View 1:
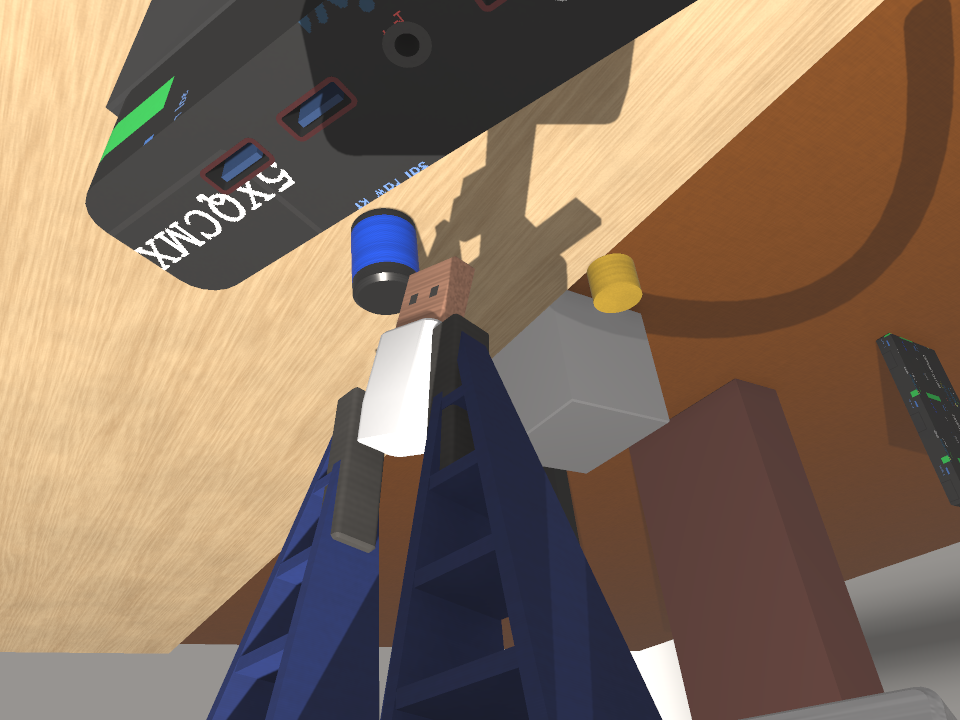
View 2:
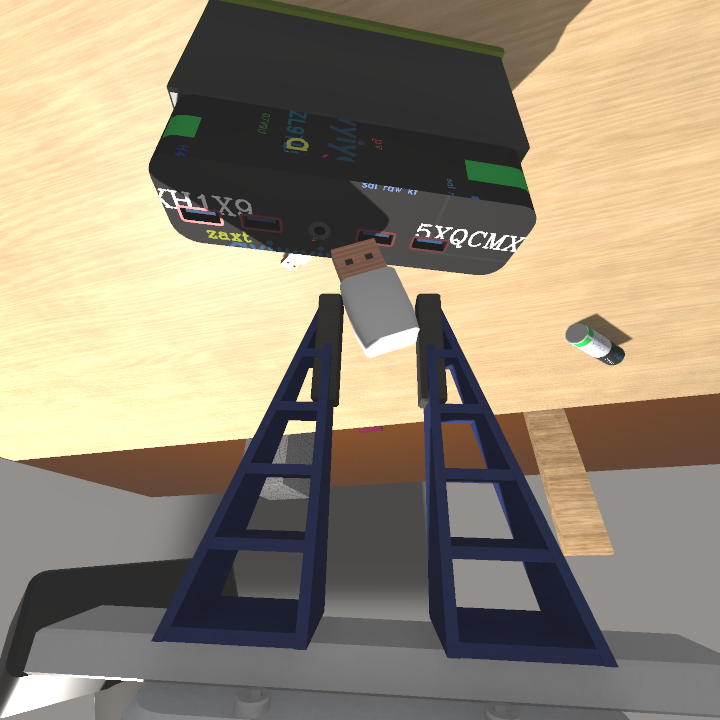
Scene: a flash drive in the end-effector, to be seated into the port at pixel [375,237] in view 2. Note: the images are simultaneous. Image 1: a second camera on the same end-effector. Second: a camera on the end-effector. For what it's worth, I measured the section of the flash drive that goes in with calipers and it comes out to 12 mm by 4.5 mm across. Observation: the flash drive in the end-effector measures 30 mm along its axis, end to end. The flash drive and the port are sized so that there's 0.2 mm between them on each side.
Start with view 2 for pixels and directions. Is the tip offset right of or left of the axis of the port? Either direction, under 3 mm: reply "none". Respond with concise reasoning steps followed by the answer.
Tip at (352, 249), port at (375, 237)
Gap along the axis ≈ 27.9 mm
Pushed straight in, it lands at (355, 179)
Its miss has a component of 20.8 px left
Scale that way ≈ 3.01 px/mm
Offset = 20.8 / 3.01 = 6.9 mm
=> left

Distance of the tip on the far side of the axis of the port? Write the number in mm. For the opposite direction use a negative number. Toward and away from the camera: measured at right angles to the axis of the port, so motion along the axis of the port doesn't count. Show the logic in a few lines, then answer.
View 2: tip at (352, 249), port at (375, 237)
View 1: tip at (441, 271), port at (316, 110)
Let g be the gap along the axis, d the offset away from view 2's camera, and s the offset to the right in view 2
s ≈ -6.9 mm
In view 2 it looks 2.8 mm out along the axis: 0.7 g + 0.72 d + 0.03 s = 2.8
In view 1 it looks 20.5 mm out along the axis: 0.58 g - 0.4 d + 0.71 s = 20.5
Solving: g = 27.9 mm, d = -23.0 mm
=> -23.0

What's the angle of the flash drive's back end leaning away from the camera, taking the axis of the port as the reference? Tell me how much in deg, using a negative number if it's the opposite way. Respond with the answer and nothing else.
0

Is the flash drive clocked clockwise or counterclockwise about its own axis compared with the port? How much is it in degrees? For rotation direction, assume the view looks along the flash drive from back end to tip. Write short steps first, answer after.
Across its tip, its midline runs from (331, 255) to (374, 243)
Matched to the port, that would run from (331, 252) to (373, 246)
So it's rolled about 11° counterclockwise
=> counterclockwise, 11°

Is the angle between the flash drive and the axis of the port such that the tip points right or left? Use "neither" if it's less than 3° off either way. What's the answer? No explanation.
left

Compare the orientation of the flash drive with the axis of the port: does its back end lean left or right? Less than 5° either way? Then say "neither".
right
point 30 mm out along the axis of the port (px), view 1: (298, 230)
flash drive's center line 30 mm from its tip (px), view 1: (398, 444)
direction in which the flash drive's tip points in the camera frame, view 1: [0.19, -0.90, 0.39]
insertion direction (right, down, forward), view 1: [-0.04, -0.80, 0.60]
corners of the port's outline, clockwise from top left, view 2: (359, 230), (393, 234), (390, 244), (357, 240)
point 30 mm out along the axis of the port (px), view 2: (375, 306)
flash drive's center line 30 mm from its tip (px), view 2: (392, 342)
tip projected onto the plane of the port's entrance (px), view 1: (440, 162)

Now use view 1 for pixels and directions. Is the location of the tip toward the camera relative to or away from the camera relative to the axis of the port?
away

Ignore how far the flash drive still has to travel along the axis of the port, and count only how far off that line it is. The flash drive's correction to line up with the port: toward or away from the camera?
Toward
